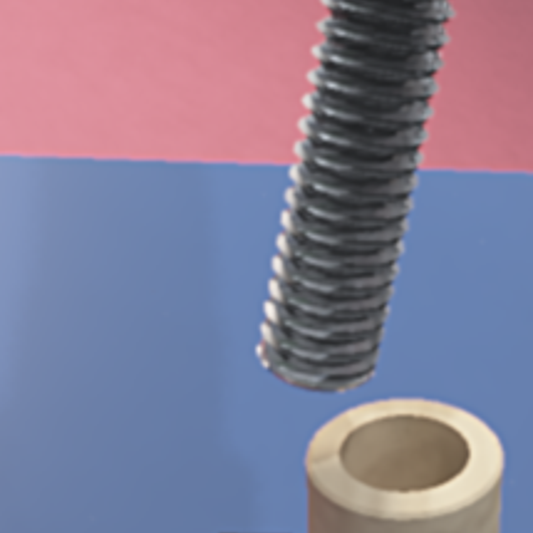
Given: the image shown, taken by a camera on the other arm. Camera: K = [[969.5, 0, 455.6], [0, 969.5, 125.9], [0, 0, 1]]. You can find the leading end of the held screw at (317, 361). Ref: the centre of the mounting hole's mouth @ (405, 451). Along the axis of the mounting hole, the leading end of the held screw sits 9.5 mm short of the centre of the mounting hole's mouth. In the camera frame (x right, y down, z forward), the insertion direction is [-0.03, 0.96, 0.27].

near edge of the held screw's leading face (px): (314, 393)
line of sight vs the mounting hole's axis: 56°
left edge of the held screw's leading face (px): (259, 352)
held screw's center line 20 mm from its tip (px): (355, 174)
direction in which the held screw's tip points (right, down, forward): [-0.22, 0.94, 0.28]

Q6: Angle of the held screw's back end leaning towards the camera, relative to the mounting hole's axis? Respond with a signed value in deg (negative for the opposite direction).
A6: +2

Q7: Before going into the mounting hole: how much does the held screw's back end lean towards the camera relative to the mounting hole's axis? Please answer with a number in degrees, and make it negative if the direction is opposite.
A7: +2

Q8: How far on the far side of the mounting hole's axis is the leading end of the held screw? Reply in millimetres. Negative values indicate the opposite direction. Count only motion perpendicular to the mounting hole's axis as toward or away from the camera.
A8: +1.5

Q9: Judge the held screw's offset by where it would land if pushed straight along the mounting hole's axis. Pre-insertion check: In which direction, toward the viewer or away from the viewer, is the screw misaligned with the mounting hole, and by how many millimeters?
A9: Away from the viewer, 1.5 mm

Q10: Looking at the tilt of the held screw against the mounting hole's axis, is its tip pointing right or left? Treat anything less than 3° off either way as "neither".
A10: left

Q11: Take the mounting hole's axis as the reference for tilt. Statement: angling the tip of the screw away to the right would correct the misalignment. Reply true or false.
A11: true
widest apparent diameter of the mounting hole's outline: 132 px
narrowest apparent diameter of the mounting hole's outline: 78 px
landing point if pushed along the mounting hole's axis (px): (318, 445)
